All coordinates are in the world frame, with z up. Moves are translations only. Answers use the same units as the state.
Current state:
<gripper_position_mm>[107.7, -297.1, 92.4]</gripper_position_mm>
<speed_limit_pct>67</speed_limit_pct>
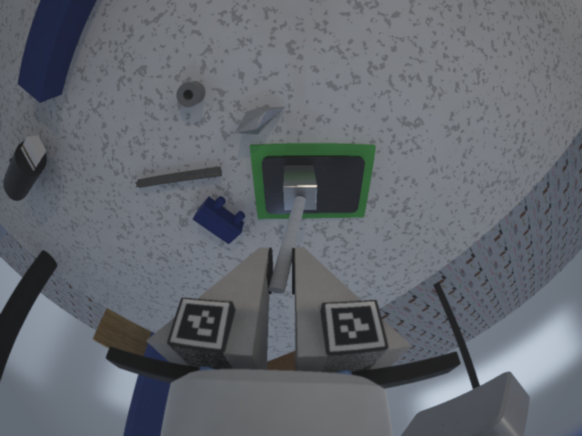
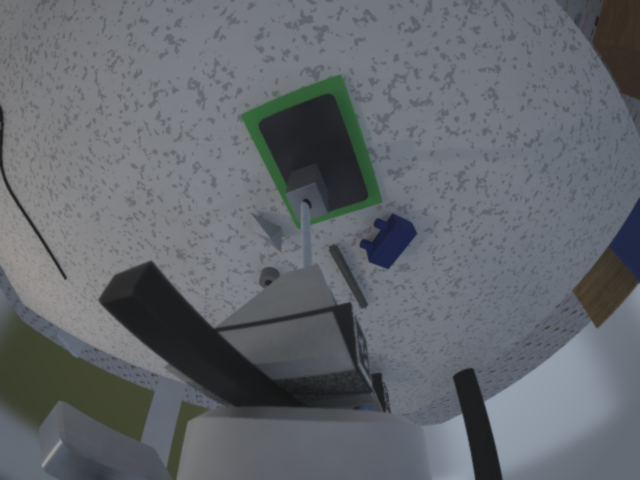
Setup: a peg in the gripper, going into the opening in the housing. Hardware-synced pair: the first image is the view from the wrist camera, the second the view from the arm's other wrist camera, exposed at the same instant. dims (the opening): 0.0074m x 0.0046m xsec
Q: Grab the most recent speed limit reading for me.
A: 67%

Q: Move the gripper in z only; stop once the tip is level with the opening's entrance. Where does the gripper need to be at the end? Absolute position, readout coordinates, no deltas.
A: [107.7, -297.1, 90.1]

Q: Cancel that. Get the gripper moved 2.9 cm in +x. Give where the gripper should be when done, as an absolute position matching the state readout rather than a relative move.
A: [136.7, -297.1, 92.4]
